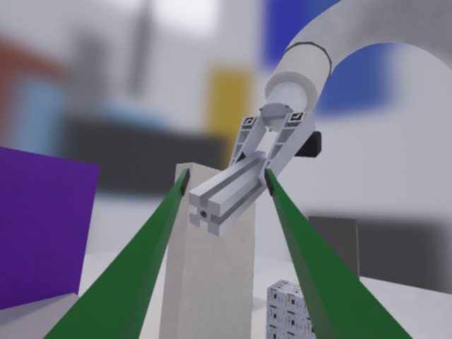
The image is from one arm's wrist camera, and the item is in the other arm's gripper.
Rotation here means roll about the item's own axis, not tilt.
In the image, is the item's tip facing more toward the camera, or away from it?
Toward
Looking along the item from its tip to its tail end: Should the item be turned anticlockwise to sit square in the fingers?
Yes
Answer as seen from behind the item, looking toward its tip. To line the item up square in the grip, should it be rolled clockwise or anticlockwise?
Clockwise
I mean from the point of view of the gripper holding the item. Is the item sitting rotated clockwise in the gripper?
No
